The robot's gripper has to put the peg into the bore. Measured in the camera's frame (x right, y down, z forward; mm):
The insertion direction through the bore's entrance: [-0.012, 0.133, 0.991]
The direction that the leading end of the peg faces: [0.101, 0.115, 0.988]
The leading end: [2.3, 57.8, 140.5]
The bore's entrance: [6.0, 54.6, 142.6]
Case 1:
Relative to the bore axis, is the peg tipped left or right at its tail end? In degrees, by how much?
7° left
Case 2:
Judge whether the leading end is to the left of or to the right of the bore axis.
left
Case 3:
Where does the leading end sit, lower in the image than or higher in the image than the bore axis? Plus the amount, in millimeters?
3.5 mm lower
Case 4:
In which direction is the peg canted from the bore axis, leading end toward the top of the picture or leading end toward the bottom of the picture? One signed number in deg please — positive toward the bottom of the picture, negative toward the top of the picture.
-1
